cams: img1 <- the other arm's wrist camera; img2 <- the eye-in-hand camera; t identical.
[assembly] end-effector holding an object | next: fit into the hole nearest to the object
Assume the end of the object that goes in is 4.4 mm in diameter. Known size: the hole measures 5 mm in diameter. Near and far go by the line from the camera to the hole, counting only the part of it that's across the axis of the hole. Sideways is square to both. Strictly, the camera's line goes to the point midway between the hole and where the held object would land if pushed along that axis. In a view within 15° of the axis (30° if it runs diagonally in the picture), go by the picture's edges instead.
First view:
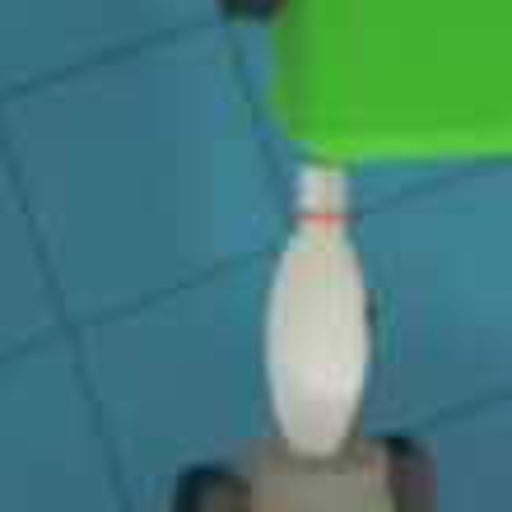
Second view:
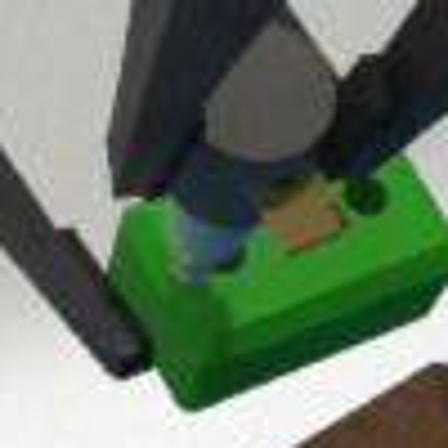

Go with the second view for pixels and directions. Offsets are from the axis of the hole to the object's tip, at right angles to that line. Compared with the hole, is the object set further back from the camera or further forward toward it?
Further forward
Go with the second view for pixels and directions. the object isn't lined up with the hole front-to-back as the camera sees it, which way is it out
forward, toward the camera
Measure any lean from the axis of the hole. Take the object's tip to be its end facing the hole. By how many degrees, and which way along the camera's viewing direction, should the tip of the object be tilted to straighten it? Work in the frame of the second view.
5° toward the camera
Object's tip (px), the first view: [321, 163]
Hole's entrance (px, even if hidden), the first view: [371, 148]
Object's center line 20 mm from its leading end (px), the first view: [315, 384]
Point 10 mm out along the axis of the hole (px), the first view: [375, 261]
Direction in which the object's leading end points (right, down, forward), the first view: [0.02, -0.99, -0.12]
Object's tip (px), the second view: [191, 267]
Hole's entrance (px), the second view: [223, 252]
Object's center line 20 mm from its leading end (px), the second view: [220, 190]
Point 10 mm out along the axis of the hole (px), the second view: [240, 208]
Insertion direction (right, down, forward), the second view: [-0.03, 0.44, 0.90]
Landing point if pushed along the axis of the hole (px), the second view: [190, 271]
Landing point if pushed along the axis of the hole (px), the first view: [321, 150]
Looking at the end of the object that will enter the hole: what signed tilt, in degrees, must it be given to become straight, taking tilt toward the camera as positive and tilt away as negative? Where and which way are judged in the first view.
-3°
